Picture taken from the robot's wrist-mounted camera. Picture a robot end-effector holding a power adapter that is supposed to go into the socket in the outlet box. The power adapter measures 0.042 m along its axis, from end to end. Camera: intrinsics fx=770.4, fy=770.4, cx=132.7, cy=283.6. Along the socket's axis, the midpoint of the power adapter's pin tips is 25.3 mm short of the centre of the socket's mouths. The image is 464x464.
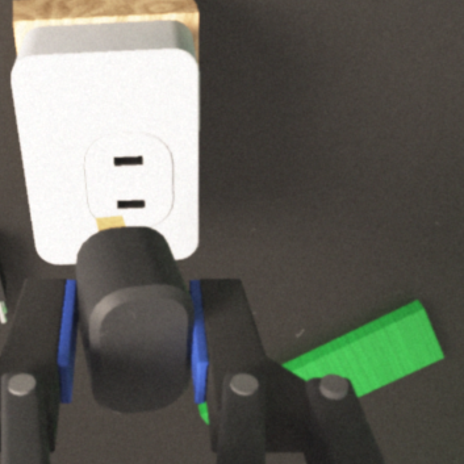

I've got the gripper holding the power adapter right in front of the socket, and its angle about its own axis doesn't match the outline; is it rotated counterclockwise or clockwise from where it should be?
It's rotated 3° clockwise from where it should be.

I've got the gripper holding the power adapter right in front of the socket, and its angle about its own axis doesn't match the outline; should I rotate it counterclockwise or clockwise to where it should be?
Rotate it 3° counterclockwise.

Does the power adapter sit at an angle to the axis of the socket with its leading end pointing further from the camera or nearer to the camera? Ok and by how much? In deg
1° further

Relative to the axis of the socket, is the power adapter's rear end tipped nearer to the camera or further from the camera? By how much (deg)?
1° nearer

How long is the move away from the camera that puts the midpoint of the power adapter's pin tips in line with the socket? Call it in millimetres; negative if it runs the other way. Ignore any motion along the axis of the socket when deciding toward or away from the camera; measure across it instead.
-1
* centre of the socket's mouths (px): (129,183)
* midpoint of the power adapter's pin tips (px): (109,241)
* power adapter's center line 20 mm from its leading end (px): (124,291)
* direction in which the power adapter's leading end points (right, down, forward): [-0.18, -0.58, 0.79]
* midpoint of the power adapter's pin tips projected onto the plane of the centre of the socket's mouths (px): (111,187)
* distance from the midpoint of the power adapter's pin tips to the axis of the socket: 5 mm
